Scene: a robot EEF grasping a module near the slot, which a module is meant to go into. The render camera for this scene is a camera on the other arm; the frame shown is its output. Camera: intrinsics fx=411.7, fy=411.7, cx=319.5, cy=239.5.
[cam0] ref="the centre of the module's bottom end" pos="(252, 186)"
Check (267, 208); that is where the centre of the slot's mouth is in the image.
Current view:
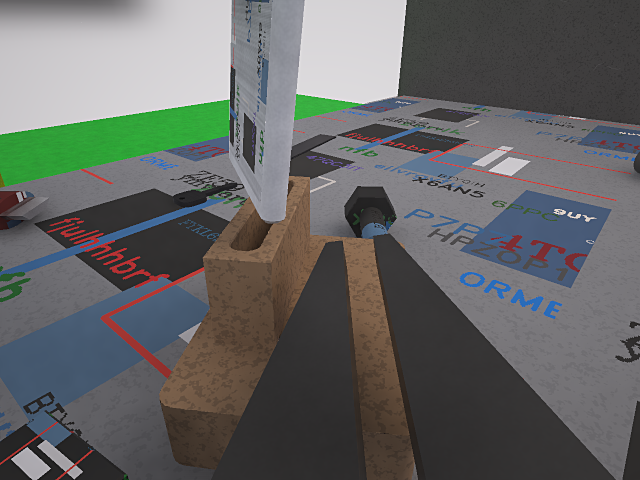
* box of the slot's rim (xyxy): [231, 180, 293, 249]
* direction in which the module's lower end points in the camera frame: [-0.12, 0.87, 0.47]
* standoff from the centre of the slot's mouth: 9 mm
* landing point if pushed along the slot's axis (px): (254, 210)
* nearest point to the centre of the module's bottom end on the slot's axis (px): (266, 185)
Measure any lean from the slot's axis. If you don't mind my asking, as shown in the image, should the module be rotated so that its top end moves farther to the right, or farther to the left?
Its top end should move 6° farther to the left.
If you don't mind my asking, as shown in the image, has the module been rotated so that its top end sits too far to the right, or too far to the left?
Its top end sits 6° too far to the right.
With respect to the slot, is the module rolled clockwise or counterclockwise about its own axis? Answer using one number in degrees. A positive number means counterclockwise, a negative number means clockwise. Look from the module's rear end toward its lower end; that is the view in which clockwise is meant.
28
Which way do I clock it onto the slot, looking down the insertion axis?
Clockwise
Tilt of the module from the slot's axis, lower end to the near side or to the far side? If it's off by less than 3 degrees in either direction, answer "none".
none
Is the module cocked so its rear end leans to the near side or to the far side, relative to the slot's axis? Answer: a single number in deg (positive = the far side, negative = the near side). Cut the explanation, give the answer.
-1
